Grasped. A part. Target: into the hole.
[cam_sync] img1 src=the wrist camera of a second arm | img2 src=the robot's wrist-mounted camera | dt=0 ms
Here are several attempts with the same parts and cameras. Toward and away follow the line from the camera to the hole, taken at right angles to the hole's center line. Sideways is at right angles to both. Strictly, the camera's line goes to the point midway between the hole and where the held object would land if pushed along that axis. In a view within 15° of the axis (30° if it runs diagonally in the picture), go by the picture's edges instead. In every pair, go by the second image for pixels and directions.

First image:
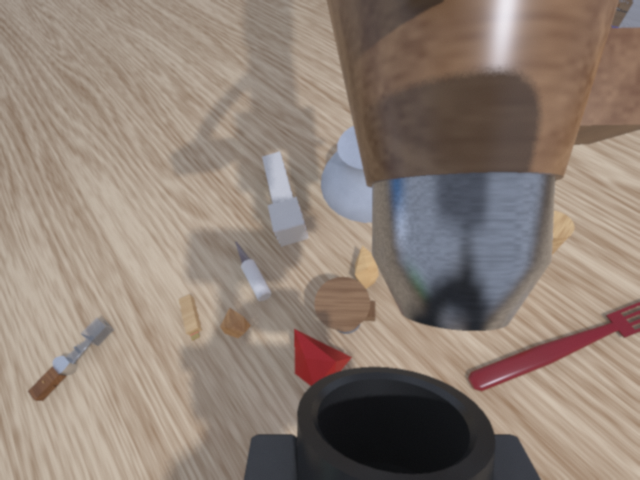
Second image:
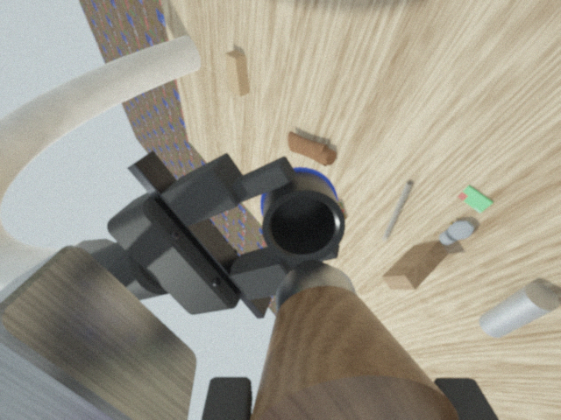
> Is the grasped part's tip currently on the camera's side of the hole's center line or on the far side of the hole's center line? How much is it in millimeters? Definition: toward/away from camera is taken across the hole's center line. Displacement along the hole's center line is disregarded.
9 mm to the far side
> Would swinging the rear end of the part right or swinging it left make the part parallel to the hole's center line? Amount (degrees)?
2° left
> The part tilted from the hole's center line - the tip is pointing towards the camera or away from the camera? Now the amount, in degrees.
1° away
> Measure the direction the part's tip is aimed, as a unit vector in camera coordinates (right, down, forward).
[-0.05, -0.41, 0.91]

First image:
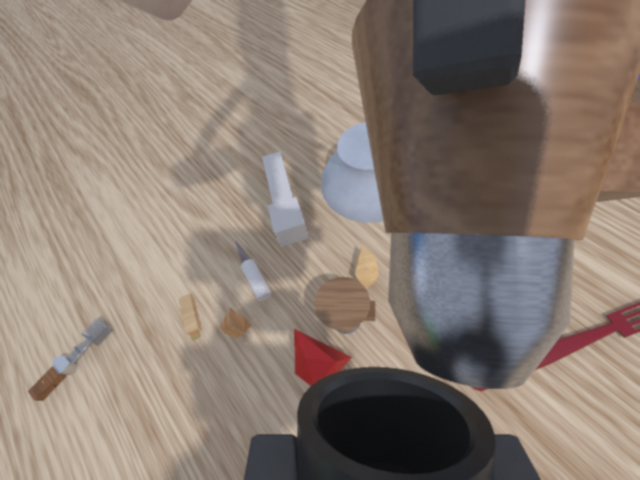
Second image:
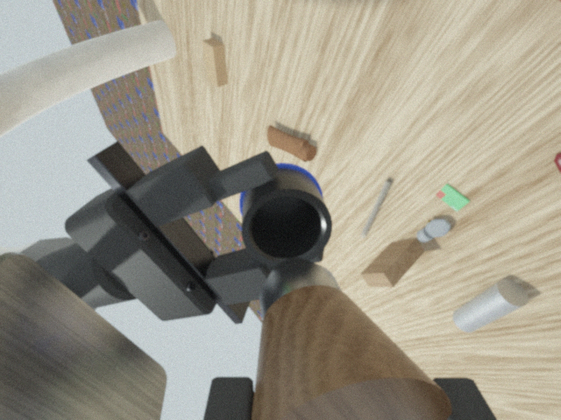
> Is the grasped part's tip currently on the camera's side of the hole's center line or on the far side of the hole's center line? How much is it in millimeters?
12 mm to the far side
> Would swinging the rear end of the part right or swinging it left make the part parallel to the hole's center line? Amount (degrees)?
6° left
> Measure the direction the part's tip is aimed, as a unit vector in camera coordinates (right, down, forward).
[-0.18, -0.44, 0.88]

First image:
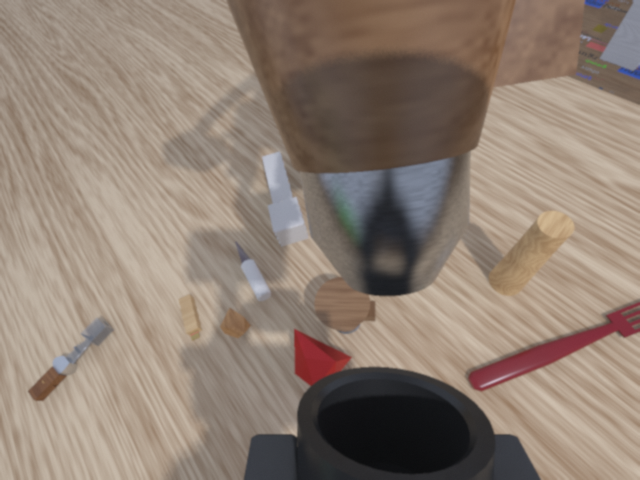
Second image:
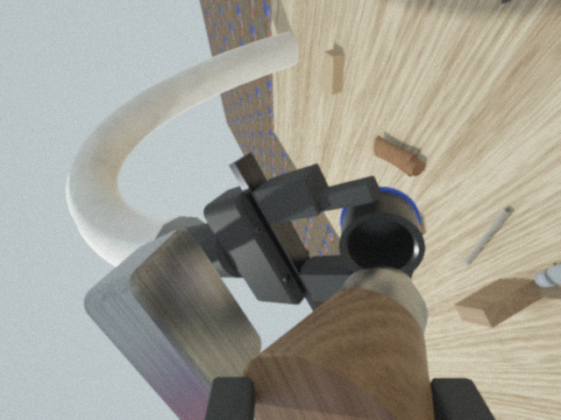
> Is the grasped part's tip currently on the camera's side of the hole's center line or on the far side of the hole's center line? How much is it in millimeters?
1 mm to the camera's side
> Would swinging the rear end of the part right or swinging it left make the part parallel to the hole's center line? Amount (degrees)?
17° right
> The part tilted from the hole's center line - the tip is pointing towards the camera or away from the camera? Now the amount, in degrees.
4° away
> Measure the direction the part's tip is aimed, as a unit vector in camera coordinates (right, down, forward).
[0.53, -0.38, 0.76]

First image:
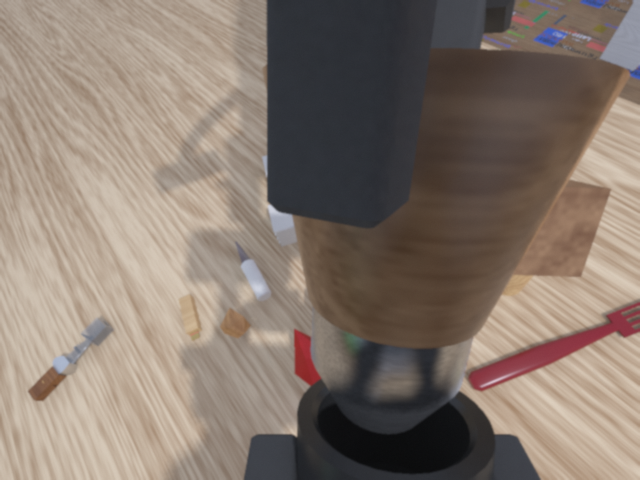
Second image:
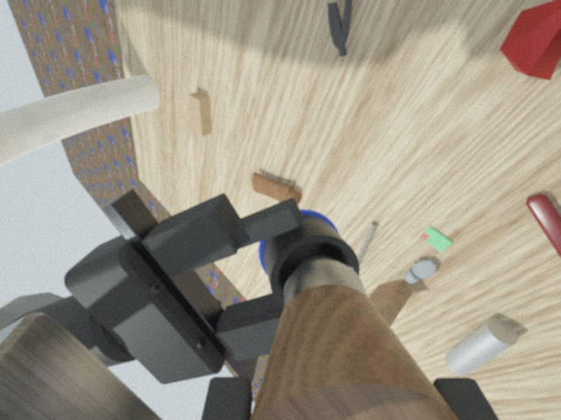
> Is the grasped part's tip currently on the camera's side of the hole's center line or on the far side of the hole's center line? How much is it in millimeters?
2 mm to the camera's side
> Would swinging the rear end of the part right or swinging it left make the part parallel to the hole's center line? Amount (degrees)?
14° right
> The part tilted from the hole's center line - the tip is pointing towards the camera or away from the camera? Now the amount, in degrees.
3° towards
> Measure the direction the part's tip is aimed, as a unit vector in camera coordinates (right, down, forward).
[0.01, -0.46, 0.89]
